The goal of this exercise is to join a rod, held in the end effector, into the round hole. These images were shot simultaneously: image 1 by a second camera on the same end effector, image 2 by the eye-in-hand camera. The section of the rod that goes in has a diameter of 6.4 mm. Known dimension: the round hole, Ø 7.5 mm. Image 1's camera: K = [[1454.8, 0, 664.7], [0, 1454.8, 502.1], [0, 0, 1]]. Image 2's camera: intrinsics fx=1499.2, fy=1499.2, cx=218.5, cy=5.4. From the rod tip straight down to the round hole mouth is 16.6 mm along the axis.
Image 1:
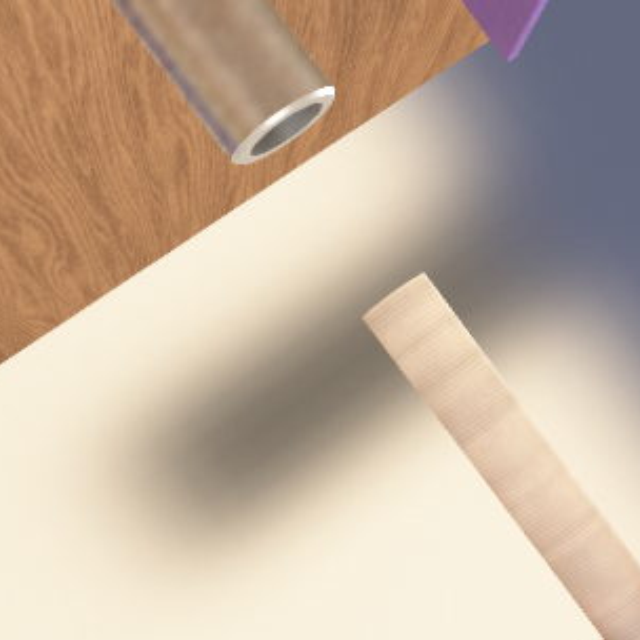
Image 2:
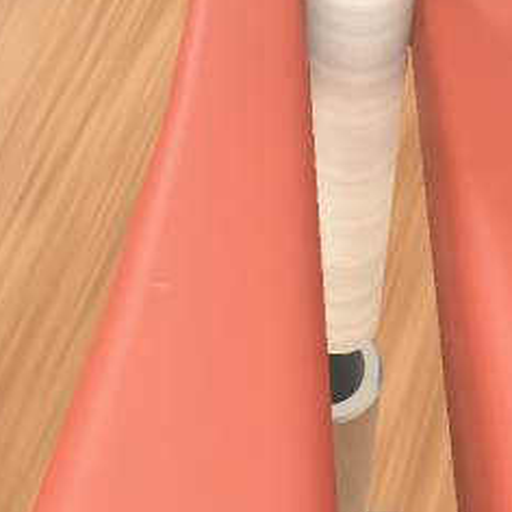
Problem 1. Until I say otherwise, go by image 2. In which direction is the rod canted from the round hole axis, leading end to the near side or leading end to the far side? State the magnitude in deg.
0.0°
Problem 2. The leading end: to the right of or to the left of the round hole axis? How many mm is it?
right, 0.9 mm
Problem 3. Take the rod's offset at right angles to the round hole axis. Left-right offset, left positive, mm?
-0.9 mm
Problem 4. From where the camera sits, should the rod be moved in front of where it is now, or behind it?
behind
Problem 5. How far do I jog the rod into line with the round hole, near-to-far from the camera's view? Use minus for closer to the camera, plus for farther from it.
+3.6 mm
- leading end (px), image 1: (393, 295)
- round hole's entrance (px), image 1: (286, 129)
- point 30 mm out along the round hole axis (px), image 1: (499, 415)
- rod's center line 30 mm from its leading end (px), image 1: (604, 578)
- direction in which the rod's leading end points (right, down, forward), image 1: [-0.58, -0.80, -0.14]
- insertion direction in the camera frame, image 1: [-0.58, -0.80, -0.14]
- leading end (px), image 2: (337, 315)
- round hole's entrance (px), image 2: (323, 365)
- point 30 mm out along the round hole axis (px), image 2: (332, 184)
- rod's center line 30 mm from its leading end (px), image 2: (351, 93)
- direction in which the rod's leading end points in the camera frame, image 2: [0.03, 0.63, 0.78]
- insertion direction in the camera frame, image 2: [0.03, 0.63, 0.78]
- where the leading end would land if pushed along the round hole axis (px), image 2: (331, 404)
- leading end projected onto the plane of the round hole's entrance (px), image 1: (270, 130)
